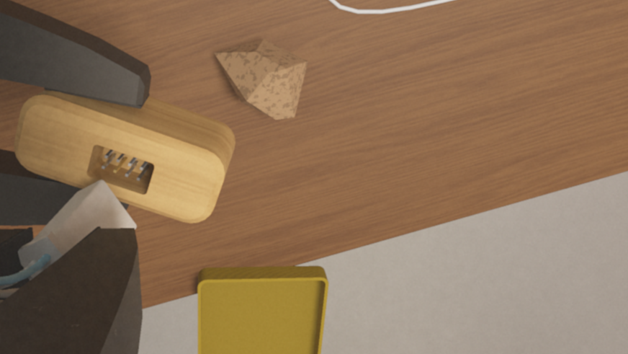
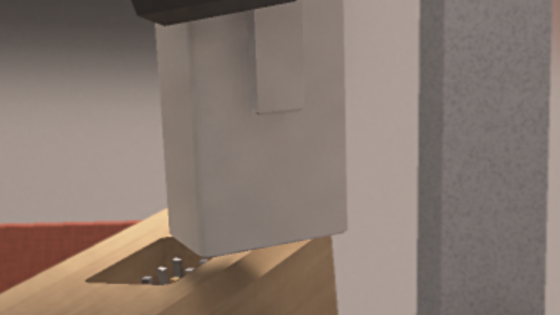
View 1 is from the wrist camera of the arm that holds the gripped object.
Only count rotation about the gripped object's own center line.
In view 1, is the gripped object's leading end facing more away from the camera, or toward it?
Away
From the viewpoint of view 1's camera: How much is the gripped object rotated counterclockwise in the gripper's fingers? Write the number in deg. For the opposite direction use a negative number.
28
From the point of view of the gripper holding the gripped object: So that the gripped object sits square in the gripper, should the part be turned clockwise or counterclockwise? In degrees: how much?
28 degrees clockwise
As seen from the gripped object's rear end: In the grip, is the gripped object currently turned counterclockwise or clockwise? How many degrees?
28 degrees counterclockwise
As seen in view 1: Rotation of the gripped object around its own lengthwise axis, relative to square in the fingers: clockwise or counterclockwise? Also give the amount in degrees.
28 degrees counterclockwise
